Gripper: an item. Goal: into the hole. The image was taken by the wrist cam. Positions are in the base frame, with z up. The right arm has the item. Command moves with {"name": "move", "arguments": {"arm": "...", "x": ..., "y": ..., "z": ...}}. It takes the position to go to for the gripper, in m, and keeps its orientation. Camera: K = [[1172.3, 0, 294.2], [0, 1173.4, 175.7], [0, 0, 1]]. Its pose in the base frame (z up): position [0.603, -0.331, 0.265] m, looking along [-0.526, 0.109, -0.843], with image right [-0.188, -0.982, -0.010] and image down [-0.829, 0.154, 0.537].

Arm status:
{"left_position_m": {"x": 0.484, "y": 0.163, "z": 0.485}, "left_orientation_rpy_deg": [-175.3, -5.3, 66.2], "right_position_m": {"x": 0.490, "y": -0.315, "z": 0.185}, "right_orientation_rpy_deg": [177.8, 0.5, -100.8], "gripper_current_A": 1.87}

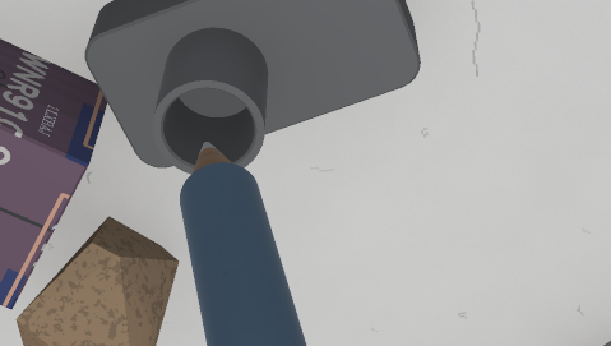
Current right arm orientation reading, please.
[177.8, 0.5, -100.8]

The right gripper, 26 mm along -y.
{"name": "move", "arguments": {"arm": "right", "x": 0.490, "y": -0.341, "z": 0.185}}
